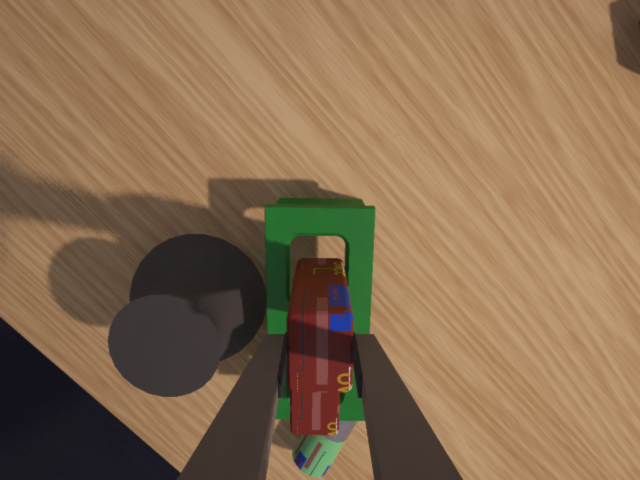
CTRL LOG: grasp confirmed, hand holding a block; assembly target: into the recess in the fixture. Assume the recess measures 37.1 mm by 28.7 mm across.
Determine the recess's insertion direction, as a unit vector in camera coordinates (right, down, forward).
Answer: [0.01, -0.25, 0.97]

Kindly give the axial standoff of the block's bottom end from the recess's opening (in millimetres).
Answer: 2 mm

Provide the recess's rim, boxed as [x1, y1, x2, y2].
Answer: [289, 236, 345, 305]

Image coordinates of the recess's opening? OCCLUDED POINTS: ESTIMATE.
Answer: (317, 271)

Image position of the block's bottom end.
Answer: (320, 287)

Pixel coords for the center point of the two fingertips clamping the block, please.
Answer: (319, 341)

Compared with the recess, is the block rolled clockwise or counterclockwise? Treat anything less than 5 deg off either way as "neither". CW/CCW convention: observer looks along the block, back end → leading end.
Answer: neither

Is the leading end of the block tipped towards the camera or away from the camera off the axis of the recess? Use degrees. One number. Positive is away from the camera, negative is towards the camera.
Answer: 1.1

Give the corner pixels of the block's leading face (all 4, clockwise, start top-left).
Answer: (298, 259), (341, 259), (341, 315), (299, 315)

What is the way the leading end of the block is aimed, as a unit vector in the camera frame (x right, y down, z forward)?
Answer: [0.00, -0.23, 0.97]

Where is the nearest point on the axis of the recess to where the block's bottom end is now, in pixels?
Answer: (317, 272)

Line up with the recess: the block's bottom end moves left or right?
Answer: left

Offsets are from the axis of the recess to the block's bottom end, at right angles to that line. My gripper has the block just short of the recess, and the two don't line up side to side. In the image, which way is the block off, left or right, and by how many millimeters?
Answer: Right, 2 mm

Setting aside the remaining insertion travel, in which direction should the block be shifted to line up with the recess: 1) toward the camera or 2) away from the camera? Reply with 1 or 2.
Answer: 1

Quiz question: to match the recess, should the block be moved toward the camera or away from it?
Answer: Toward it

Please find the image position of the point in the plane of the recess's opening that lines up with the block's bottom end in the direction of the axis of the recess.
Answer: (320, 286)
